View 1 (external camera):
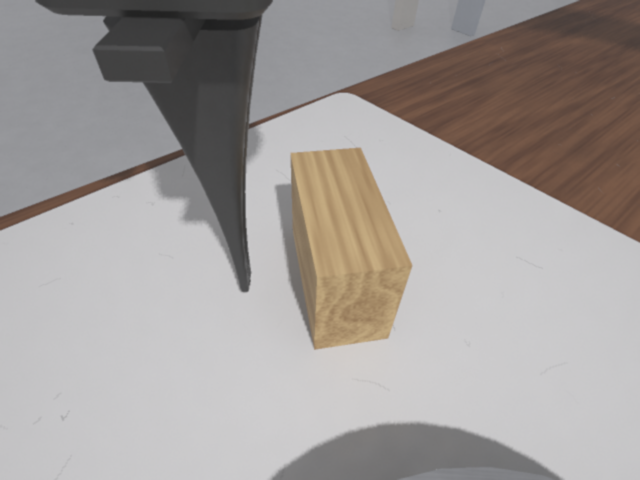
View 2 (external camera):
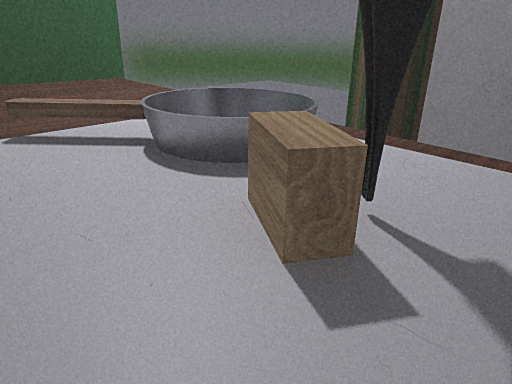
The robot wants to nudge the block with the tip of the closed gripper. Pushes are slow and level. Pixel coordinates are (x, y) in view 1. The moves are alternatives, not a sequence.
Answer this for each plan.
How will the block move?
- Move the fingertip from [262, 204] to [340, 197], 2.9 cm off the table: It slides, and turns clockwise by about 30° (seen from above).
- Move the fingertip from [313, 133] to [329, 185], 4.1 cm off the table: It slides along with almost no turn.
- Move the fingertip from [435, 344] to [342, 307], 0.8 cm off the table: It slides, and turns clockwise by about 25° (seen from above).
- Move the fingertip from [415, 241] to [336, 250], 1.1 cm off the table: It slides, and turns counterclockwise by about 15° (seen from above).
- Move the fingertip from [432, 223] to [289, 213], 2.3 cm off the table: It slides, and turns counterclockwise by about 45° (seen from above).
